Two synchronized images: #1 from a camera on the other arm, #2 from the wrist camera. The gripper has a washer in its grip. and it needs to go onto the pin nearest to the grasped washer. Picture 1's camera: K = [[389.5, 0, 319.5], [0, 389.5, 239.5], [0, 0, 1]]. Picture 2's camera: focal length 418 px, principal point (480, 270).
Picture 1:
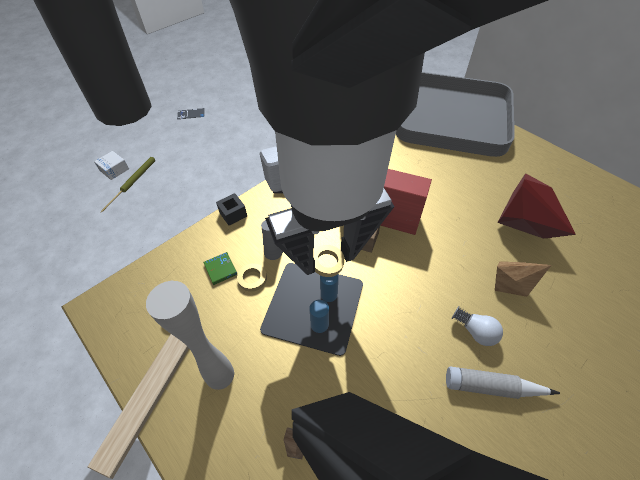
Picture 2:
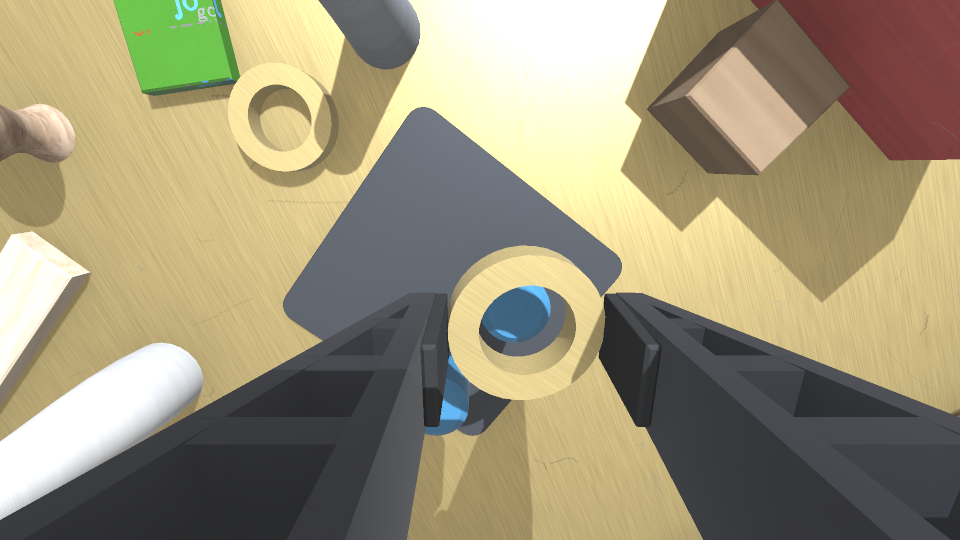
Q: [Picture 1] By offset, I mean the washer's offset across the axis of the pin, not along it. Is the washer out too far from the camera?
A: Yes
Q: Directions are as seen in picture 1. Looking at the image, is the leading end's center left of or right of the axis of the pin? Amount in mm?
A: Left, 2 mm
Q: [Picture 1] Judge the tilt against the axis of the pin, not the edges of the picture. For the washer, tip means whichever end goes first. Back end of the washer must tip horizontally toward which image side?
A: Left
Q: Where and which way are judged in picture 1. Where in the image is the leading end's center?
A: (327, 262)
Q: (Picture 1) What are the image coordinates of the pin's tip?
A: (329, 275)
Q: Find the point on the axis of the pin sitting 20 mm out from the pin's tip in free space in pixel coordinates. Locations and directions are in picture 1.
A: (329, 263)
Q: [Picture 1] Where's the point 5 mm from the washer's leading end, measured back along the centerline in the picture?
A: (327, 259)
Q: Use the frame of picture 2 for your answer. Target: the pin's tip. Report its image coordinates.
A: (515, 312)
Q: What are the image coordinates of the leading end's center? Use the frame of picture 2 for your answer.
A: (521, 316)
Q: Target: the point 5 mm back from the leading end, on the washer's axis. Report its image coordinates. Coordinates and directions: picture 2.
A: (526, 327)
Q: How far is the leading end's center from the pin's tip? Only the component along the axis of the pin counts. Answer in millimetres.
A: 15 mm
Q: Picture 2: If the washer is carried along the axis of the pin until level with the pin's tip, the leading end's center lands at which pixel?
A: (514, 293)
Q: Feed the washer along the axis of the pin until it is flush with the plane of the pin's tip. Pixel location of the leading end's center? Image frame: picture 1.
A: (327, 271)
